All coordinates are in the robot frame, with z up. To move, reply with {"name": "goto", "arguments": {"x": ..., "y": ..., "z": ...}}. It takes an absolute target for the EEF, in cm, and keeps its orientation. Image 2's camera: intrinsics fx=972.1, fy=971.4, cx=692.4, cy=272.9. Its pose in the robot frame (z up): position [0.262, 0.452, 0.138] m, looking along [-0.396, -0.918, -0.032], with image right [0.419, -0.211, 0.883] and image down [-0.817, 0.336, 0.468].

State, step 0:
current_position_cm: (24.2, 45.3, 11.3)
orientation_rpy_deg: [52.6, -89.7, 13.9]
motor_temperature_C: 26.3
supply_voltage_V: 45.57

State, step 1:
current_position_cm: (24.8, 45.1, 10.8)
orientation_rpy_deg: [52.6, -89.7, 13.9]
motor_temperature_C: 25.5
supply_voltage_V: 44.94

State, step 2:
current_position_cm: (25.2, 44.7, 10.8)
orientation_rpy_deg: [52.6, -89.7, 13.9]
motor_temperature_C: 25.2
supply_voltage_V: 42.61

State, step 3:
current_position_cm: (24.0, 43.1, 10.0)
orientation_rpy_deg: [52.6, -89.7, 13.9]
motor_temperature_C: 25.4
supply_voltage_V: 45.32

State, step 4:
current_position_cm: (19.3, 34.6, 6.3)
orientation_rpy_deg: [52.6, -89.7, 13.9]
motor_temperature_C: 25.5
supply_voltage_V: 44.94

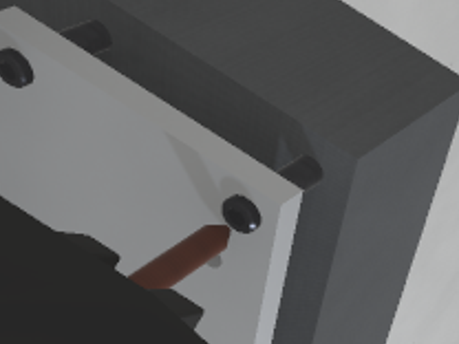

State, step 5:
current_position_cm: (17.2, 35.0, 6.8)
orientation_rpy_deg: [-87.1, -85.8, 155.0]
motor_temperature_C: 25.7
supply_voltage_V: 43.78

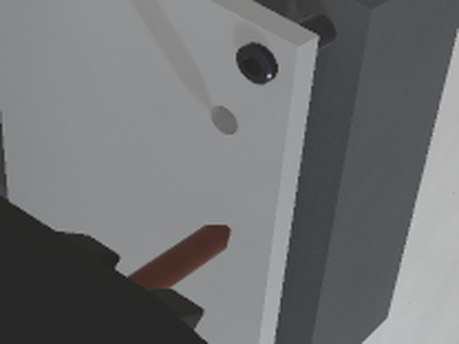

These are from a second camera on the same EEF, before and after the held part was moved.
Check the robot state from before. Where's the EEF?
(17.2, 35.0, 6.8)
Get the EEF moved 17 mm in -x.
{"name": "goto", "arguments": {"x": 15.5, "y": 35.0, "z": 6.8}}
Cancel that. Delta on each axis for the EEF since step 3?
(-6.8, -8.1, -3.2)
